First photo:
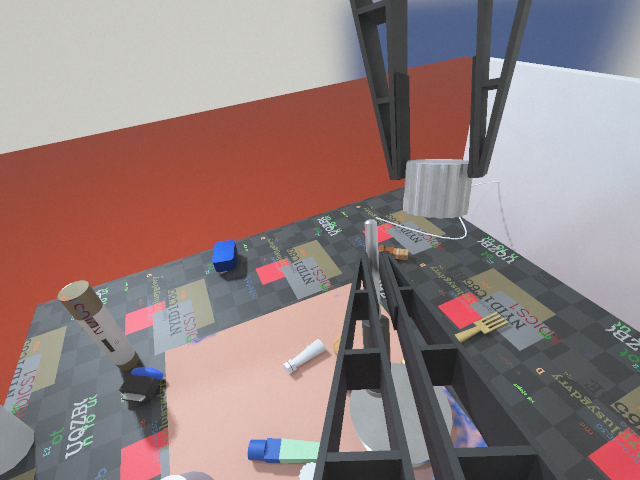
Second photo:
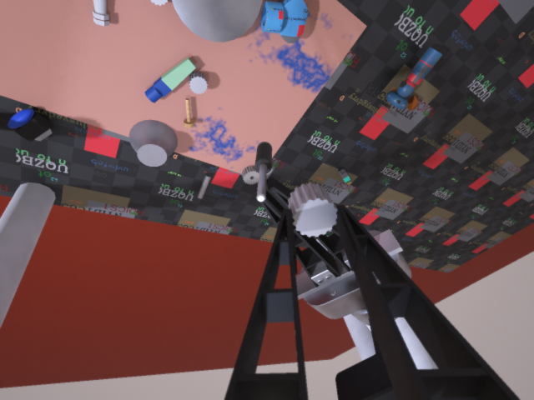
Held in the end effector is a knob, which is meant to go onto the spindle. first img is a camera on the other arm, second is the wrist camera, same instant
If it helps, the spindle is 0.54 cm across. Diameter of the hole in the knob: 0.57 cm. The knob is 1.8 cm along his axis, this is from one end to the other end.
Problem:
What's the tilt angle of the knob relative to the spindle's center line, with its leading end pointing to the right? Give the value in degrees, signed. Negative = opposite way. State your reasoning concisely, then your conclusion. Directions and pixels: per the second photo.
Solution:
Leading end at (308, 201)
10 mm back along its center line: (312, 210)
If it were straight, that would be at (310, 210)
The difference has a component of 1.6 px to the right
At about 1.87 px/mm, that's 1.6 / 1.87 = 0.9 mm
Its back end leans asin(0.9 / 10) = 5° that way, so its leading end points to the left
So: -5

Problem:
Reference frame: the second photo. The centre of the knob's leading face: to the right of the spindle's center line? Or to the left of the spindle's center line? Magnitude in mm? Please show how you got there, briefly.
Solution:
Leading end at (308, 201), spindle at (261, 198)
Gap along the axis ≈ 5.2 mm
Pushed straight on, it lands at (307, 196)
Its miss has a component of 46.3 px to the right
Scale that way ≈ 1.7 px/mm
Offset = 46.3 / 1.7 = 27.2 mm
So: right, 27.2 mm

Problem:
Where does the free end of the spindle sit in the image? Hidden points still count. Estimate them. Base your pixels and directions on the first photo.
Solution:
(370, 220)

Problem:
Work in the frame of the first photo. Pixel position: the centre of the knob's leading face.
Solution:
(434, 210)

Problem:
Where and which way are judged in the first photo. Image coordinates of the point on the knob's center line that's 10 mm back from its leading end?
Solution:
(437, 184)

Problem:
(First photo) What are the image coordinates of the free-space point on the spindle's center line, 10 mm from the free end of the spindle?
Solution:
(369, 197)

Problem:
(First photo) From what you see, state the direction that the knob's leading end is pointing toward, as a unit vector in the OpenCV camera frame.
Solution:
[0.02, 0.95, 0.32]

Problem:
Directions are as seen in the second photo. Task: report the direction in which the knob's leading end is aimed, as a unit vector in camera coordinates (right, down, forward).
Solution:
[-0.06, -0.49, 0.87]

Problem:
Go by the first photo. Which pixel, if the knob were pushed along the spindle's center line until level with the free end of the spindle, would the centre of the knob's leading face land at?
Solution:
(434, 223)
